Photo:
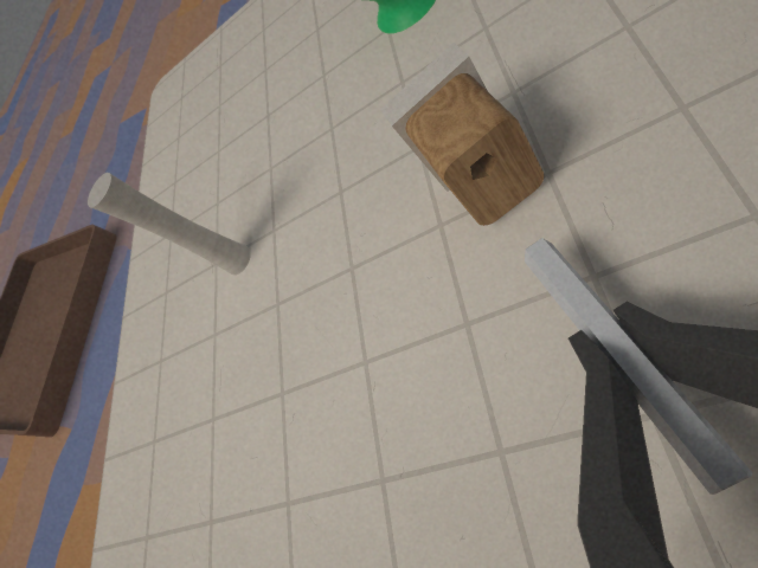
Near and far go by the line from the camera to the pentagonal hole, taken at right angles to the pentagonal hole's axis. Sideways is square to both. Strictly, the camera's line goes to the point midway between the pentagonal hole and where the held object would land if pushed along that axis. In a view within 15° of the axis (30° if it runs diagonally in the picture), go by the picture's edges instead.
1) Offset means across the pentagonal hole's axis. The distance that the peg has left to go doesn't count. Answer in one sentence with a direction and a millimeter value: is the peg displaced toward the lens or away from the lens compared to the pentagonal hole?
It is displaced 13 mm away from the lens.
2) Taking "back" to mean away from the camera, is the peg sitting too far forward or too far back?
too far back
